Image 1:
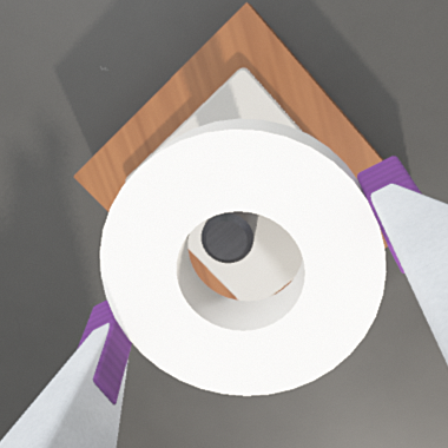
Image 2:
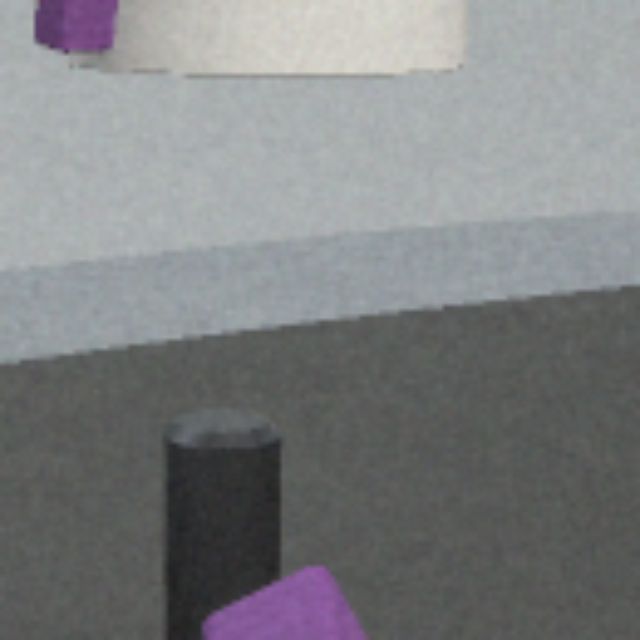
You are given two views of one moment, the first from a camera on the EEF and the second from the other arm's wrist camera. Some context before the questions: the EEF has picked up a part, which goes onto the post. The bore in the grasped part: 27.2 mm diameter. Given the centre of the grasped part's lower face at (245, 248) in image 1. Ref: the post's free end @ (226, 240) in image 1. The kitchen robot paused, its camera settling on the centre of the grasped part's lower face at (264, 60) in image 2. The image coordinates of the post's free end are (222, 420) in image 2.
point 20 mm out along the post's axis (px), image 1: (219, 263)
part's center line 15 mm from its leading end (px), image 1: (240, 272)
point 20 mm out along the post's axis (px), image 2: (222, 285)
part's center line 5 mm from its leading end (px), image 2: (264, 27)
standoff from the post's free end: 51 mm
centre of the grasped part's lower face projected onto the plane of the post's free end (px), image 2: (263, 391)
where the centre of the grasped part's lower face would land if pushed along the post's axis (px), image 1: (257, 192)
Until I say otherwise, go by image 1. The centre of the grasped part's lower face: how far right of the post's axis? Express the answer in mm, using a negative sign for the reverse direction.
5
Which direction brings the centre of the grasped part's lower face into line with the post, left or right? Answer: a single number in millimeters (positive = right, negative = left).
-5
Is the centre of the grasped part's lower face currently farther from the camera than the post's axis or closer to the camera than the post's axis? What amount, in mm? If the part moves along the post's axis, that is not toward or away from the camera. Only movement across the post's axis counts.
closer, 18 mm
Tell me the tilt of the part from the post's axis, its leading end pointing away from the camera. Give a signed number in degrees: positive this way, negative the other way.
0
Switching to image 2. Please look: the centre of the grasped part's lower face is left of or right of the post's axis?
right
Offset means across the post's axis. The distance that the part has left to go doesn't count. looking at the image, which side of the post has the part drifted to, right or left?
right
